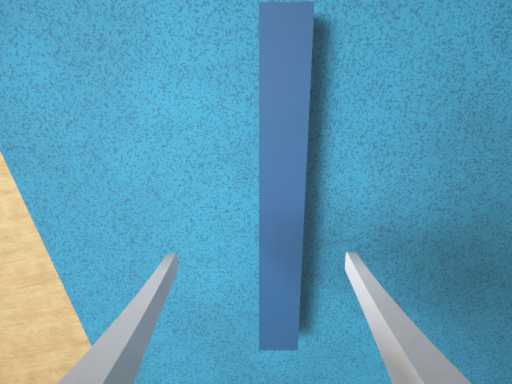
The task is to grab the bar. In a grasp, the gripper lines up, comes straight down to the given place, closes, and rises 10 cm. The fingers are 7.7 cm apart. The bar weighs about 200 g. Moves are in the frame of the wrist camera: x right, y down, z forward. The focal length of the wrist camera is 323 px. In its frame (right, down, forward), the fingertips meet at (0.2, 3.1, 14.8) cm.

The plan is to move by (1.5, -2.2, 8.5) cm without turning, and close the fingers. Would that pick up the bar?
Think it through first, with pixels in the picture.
Open fingertips: (227, 204) and (333, 203)
Their height above the table: 2.0 cm
Way in: clear.
The fingers overlap it by 0.9 cm from their tips.
Width at the pads: 3.1 cm
Once gripped, the pads press on it head-on.
Weight: about 200 g
Center of mass: (280, 200), 0.0 cm horizontally from the middle of where it's gripped
The pads can hold that.
Answer: Yes

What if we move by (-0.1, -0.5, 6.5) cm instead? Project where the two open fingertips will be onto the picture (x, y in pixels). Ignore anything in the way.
(199, 231) and (316, 230)

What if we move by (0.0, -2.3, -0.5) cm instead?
(174, 211) and (348, 210)
